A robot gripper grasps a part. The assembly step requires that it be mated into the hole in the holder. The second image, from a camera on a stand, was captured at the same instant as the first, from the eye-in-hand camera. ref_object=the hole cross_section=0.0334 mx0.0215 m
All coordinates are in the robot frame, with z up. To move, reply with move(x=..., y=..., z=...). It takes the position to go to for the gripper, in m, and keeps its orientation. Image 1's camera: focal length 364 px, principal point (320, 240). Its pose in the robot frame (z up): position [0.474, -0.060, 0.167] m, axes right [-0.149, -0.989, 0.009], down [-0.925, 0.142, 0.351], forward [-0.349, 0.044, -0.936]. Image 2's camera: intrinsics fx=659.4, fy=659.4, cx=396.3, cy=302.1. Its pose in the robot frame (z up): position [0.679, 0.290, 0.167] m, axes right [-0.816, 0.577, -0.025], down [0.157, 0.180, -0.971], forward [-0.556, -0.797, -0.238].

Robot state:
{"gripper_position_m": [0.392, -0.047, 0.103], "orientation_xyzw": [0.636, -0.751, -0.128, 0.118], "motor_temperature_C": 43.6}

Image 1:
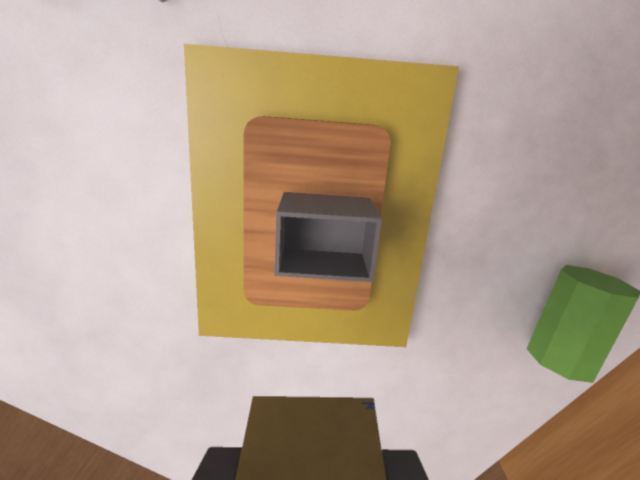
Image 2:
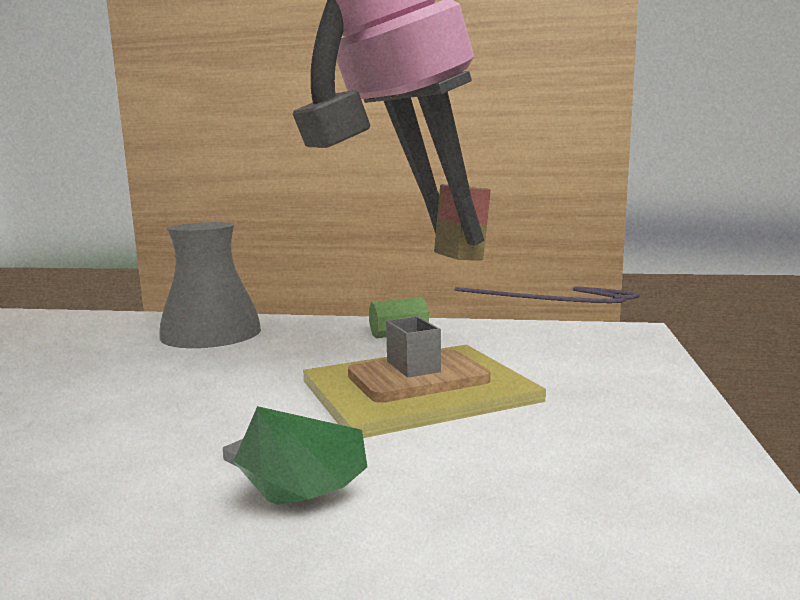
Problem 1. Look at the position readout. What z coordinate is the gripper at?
0.103

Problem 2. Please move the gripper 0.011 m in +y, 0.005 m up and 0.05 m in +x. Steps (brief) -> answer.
Now at [0.392, -0.047, 0.103]
Move by [0.050, 0.011, 0.005]
x: 0.392 + 0.050 = 0.442
y: -0.047 + 0.011 = -0.036
z: 0.103 + 0.005 = 0.108
Final answer: move(x=0.442, y=-0.036, z=0.108)

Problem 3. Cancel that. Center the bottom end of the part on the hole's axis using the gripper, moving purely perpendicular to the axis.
move(x=0.424, y=-0.057, z=0.103)
